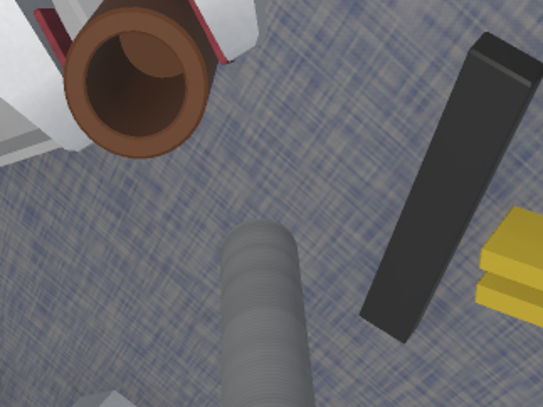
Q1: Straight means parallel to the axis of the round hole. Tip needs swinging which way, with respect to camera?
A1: Away from the camera.

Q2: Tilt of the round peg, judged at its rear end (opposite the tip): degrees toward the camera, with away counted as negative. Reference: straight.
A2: -5°

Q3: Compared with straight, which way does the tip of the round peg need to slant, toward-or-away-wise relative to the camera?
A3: Away from the camera

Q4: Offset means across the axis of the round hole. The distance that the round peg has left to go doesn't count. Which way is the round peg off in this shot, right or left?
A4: It's off to the right.

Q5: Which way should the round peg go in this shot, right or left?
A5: It should go left.

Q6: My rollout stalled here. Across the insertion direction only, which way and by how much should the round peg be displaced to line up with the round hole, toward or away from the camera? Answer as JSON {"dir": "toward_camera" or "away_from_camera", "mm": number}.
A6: {"dir": "toward_camera", "mm": 8.9}

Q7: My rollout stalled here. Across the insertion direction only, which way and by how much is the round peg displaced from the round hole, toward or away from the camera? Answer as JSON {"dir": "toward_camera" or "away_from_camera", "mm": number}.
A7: {"dir": "away_from_camera", "mm": 8.9}

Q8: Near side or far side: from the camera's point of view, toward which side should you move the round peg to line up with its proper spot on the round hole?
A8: Near side

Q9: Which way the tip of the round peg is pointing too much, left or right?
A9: It points too much to the left.

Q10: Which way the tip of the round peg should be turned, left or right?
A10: It should be turned to the right.

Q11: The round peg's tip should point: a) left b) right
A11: b
